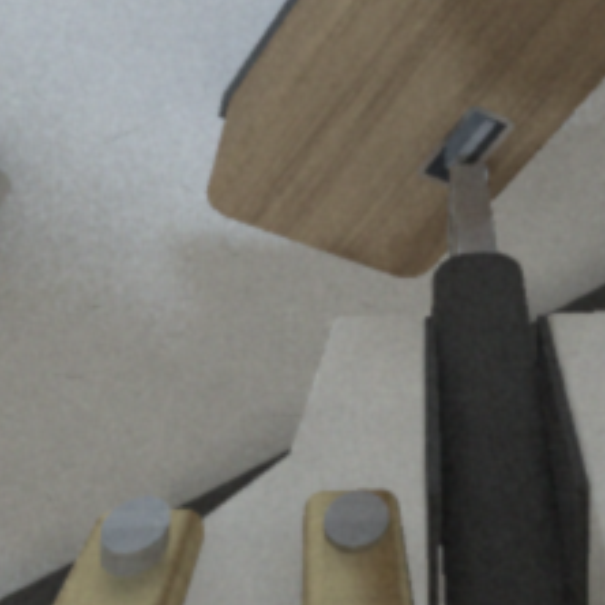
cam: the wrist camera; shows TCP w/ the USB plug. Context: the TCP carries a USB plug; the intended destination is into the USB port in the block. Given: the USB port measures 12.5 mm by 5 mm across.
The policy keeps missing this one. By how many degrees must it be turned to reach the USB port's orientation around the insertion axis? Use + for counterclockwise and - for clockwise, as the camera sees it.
-30°

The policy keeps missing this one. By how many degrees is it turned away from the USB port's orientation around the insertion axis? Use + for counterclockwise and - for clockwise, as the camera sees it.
30°

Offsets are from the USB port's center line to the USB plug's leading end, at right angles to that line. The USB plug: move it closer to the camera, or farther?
Closer

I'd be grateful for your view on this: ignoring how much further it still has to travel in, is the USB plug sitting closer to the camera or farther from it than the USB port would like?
farther

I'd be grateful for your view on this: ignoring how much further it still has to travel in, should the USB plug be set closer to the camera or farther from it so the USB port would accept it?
closer

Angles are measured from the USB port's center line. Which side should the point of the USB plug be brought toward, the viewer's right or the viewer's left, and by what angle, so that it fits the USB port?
The viewer's right, 2°

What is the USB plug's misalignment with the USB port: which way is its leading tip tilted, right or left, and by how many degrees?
Left, 2 degrees

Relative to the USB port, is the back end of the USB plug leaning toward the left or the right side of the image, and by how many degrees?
Toward the right side, 2 degrees
